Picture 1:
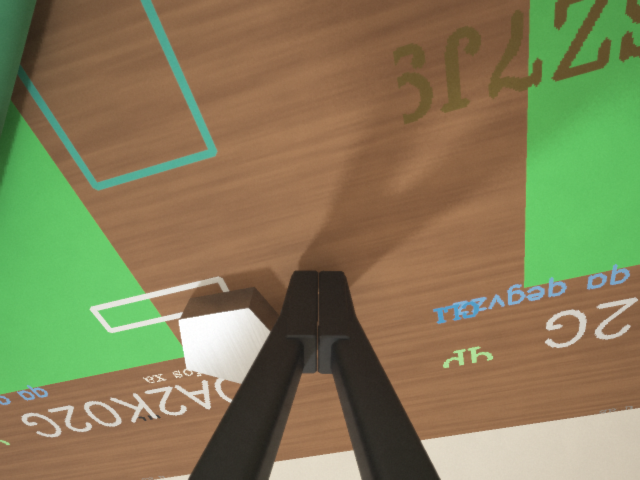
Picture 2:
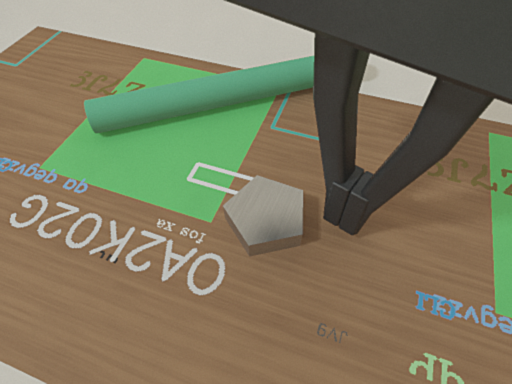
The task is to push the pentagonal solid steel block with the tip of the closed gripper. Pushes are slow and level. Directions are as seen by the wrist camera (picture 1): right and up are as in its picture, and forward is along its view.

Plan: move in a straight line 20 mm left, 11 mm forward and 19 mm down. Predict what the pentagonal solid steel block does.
It slides, and turns clockwise by about 15° (seen from above).

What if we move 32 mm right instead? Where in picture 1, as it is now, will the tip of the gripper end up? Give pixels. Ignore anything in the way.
(405, 287)

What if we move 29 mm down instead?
(318, 366)

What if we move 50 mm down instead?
(318, 422)

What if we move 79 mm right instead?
(531, 287)

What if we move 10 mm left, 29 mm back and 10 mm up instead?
(283, 267)
